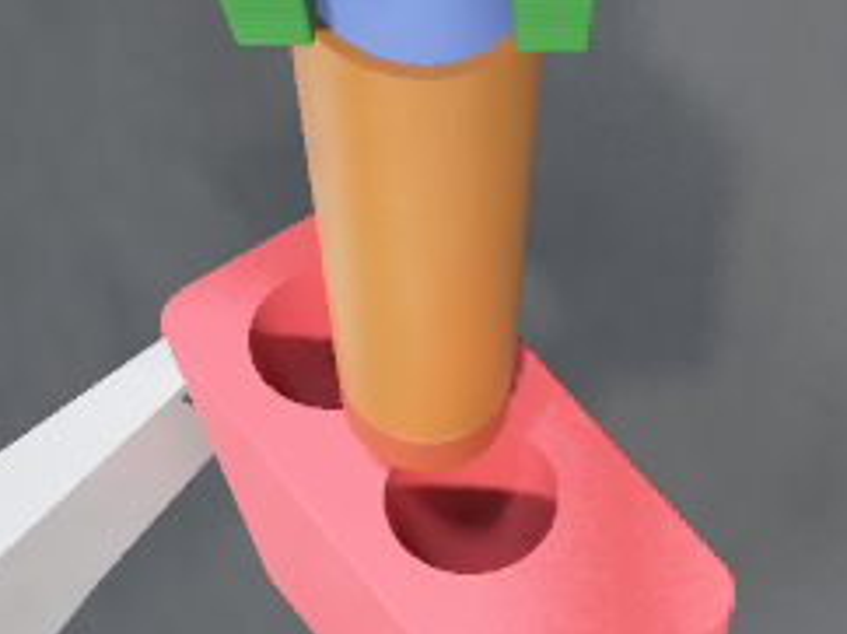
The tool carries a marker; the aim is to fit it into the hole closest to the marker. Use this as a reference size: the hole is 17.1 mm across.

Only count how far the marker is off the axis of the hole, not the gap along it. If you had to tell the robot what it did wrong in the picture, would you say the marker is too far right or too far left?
I'd say it's too far left.

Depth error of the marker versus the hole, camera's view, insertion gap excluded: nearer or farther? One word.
farther

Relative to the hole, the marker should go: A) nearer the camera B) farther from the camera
A

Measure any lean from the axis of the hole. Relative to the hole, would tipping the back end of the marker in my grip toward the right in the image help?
No

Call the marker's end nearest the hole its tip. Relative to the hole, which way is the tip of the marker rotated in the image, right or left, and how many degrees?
Left, 4 degrees

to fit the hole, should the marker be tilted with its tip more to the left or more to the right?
right

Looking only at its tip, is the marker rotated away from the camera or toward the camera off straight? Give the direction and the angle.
Away from the camera, 6°

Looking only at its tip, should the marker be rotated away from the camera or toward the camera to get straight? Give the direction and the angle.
Toward the camera, 6°

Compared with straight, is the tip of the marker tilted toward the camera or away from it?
The tip is tilted 6° away from the camera.
